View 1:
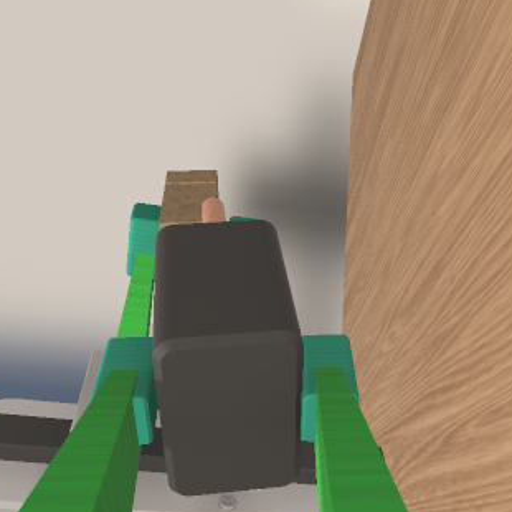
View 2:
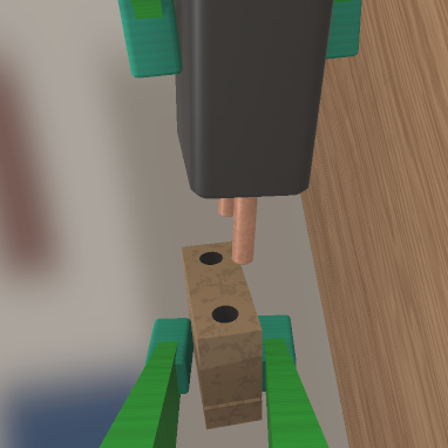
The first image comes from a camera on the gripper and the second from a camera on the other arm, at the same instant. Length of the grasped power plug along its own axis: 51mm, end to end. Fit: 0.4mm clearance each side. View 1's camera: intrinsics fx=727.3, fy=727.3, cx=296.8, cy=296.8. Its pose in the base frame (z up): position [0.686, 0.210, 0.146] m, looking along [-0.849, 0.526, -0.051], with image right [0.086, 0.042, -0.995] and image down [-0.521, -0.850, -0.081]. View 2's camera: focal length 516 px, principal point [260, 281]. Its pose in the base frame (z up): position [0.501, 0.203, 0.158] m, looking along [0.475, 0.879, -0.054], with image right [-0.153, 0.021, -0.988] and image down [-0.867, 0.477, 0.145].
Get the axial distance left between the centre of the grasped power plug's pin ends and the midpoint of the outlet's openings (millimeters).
3.9 mm
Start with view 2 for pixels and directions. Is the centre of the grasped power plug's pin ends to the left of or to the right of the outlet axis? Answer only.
Right
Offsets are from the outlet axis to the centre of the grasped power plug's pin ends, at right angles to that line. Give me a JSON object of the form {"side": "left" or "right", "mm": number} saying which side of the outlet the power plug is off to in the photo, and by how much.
{"side": "right", "mm": 4.0}
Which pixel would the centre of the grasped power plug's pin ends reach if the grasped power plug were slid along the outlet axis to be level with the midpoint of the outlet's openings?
[234, 250]
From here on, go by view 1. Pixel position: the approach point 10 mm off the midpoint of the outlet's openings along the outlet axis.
[190, 310]
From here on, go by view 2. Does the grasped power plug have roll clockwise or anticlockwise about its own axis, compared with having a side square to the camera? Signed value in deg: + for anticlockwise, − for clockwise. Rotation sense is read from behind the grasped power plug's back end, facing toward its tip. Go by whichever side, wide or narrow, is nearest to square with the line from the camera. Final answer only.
11
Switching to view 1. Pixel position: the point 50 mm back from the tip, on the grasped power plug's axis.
[232, 421]
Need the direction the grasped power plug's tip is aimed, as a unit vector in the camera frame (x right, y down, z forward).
[-0.14, -0.57, 0.81]
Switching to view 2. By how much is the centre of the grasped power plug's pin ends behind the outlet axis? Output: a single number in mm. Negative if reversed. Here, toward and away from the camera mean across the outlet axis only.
12.0
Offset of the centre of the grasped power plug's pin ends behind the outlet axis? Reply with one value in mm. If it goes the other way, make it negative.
12.0
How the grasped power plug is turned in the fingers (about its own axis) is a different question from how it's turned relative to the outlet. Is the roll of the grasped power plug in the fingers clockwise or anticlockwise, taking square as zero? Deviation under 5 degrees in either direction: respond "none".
none
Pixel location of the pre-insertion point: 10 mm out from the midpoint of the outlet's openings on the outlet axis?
[215, 242]
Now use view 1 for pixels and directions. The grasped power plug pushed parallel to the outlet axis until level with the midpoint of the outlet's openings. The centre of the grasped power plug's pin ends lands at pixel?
[215, 238]
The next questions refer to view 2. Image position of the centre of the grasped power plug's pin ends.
[234, 235]
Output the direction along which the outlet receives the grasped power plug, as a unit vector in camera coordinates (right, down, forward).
[0.00, 0.80, 0.60]
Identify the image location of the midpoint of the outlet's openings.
[217, 284]
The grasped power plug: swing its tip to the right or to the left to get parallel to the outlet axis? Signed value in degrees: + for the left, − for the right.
-4
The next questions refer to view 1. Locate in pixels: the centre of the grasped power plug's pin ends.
[215, 247]
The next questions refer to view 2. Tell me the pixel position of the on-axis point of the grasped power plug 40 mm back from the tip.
[242, 34]
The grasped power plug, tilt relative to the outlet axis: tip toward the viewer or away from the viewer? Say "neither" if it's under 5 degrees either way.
neither
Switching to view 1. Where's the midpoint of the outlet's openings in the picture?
[192, 284]
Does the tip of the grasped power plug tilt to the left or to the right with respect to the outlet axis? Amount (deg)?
Left, 4 degrees
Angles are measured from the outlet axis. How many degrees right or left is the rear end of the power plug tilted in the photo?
4° right.
